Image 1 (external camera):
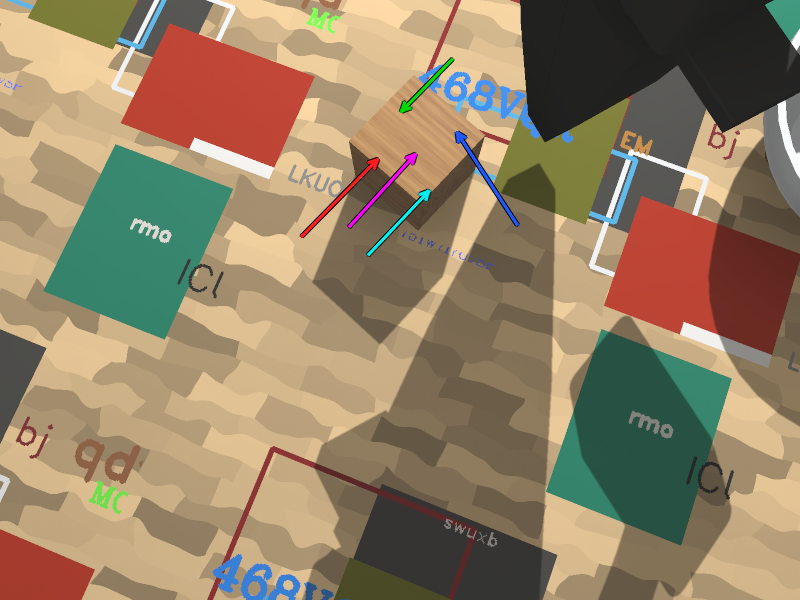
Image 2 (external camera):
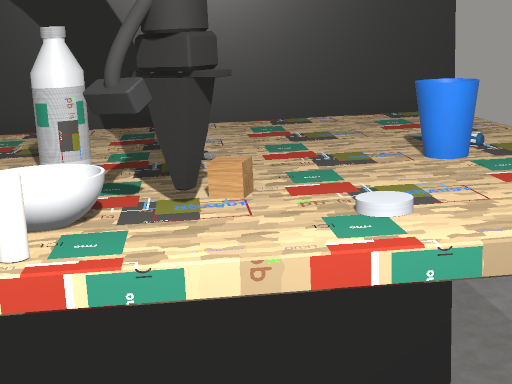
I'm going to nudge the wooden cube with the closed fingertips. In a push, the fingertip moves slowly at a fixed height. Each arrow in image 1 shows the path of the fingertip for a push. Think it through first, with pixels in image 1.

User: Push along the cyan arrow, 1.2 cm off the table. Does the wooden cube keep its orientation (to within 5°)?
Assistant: Center of mass: (415, 156)
Path: (368, 254) to (428, 191)
Looking along the push, its line passes 1.2 cm right of the center of mass.
Pushing on the right turns it counterclockwise.
Answer: No
